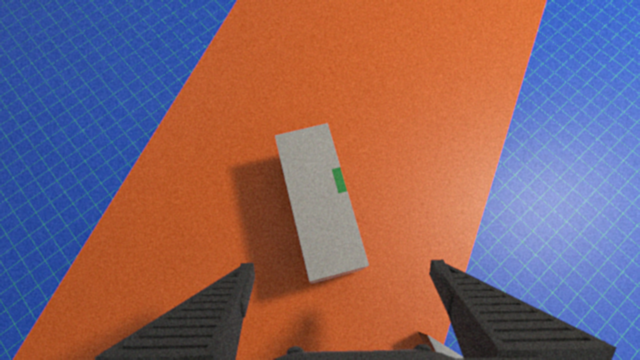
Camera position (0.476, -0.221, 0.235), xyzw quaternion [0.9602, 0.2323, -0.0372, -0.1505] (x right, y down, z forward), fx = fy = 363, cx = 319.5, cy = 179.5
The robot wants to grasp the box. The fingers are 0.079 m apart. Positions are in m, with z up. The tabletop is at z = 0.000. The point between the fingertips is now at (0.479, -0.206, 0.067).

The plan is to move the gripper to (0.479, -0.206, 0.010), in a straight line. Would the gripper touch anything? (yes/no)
no

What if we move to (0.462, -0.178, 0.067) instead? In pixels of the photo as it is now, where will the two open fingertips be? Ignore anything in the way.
(253, 200) and (417, 197)

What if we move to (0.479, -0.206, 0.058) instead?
(257, 271) and (424, 268)

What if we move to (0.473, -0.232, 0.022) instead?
(234, 314) and (378, 311)

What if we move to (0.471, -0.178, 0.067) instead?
(269, 209) and (435, 206)

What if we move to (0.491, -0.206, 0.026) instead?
(286, 285) and (428, 283)

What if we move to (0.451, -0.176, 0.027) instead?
(250, 205) and (384, 203)

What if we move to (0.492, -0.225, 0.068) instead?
(257, 324) and (441, 321)

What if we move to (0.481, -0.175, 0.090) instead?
(286, 201) and (477, 198)
